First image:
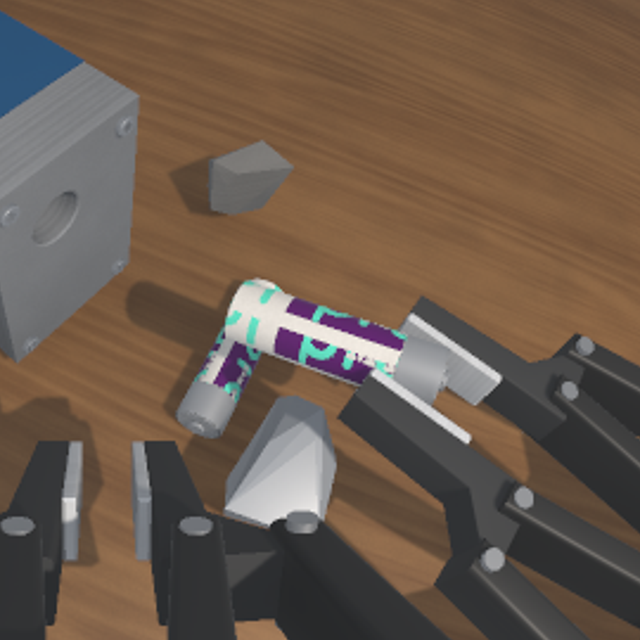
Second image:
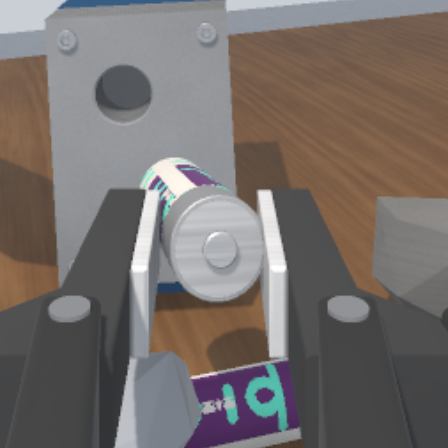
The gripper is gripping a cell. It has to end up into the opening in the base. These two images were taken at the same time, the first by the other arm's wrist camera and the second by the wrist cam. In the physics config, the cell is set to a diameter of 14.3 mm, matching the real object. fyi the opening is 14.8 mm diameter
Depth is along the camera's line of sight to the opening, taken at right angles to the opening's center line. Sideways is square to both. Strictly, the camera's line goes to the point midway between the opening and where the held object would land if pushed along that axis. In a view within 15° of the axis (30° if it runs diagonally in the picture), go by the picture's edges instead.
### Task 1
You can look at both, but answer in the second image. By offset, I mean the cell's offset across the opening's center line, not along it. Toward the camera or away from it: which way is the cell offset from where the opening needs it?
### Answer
Away
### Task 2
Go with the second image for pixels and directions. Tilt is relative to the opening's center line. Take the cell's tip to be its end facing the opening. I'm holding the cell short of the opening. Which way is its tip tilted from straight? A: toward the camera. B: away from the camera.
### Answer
B
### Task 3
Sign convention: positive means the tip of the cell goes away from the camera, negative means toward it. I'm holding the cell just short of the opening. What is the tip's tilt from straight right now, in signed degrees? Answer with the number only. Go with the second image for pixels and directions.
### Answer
15
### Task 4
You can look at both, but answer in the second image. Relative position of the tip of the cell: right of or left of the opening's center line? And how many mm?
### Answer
17 mm right
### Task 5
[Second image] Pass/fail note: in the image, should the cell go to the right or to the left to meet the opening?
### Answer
To the left
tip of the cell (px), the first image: [236, 309]
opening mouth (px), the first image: [57, 219]
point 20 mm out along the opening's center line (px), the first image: [120, 268]
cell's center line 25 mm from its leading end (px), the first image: [336, 344]
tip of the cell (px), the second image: [173, 193]
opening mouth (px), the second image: [123, 95]
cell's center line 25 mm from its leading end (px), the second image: [192, 216]
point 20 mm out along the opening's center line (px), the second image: [114, 117]
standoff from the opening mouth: 44 mm
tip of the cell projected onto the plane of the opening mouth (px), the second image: [181, 127]
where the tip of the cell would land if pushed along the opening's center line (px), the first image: [99, 208]
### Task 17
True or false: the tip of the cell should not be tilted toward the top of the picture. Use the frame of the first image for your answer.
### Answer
False
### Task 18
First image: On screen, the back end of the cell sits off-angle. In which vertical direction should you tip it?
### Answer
Down
